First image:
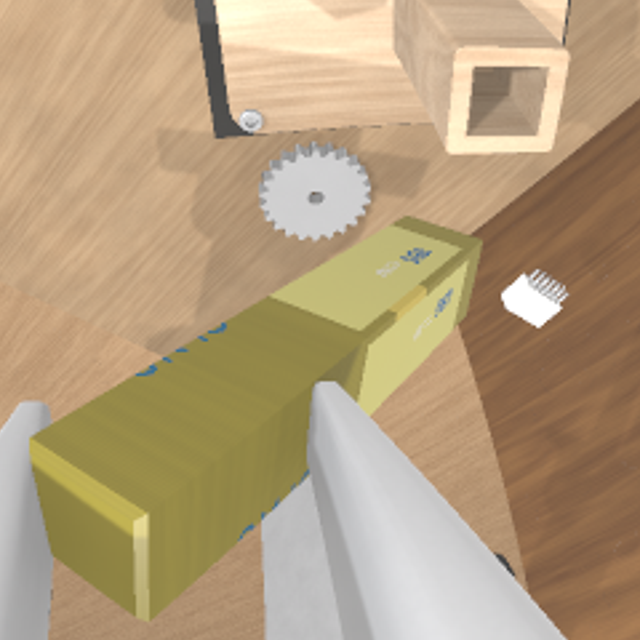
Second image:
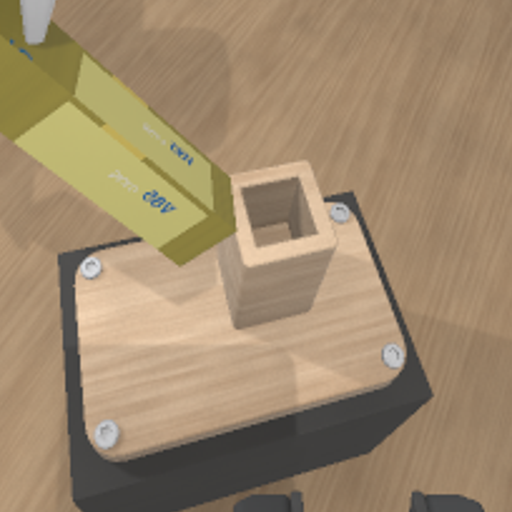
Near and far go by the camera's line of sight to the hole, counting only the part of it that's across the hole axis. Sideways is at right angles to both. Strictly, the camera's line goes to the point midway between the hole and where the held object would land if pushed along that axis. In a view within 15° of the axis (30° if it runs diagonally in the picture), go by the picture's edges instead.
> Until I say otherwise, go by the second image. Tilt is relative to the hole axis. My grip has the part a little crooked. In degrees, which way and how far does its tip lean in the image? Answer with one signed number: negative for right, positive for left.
-43°
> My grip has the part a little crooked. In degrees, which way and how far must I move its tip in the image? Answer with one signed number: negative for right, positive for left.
43°
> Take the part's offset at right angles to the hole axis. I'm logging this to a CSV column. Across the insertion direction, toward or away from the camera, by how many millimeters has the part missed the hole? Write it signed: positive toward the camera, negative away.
21
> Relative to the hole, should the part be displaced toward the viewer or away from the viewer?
Away from the viewer
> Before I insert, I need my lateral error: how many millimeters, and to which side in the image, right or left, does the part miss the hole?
15 mm, left
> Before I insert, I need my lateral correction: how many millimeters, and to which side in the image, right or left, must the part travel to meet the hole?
15 mm, right
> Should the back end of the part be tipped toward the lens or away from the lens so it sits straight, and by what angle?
Toward the lens, 6°
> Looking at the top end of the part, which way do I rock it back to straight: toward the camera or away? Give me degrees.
Toward the camera, 6°
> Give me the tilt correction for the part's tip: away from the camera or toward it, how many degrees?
Away from the camera, 6°
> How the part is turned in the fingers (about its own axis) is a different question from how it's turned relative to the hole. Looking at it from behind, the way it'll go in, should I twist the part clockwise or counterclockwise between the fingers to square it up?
counterclockwise
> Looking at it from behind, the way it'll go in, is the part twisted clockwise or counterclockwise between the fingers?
clockwise
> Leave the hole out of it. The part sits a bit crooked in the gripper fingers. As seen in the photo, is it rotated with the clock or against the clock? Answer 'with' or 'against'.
with
